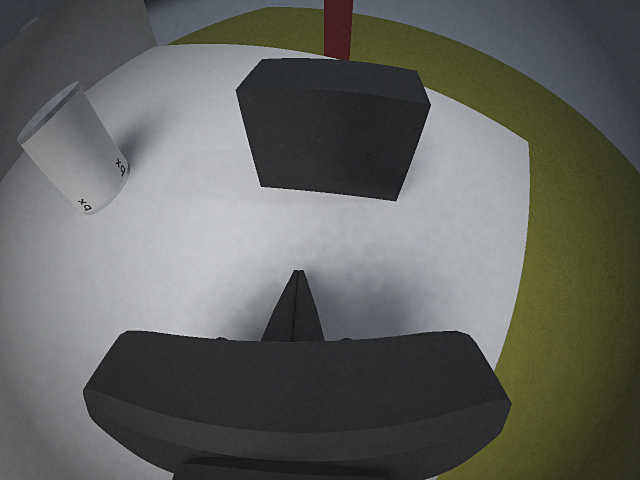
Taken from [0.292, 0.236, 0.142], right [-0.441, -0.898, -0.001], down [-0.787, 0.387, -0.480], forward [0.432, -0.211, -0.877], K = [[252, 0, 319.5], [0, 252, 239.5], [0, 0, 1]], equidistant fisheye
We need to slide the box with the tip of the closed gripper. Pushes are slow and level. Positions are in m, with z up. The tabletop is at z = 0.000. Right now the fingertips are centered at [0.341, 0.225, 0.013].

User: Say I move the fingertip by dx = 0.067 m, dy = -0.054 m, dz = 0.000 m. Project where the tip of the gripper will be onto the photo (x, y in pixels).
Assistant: [329, 165]

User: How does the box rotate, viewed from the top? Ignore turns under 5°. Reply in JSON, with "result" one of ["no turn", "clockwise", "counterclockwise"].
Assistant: {"result": "no turn"}

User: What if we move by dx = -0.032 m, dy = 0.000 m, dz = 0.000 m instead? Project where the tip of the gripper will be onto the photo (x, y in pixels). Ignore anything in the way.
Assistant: [325, 328]

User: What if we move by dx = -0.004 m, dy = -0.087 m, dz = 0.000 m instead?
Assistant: [426, 222]

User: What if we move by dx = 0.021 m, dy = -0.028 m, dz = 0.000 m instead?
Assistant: [327, 226]
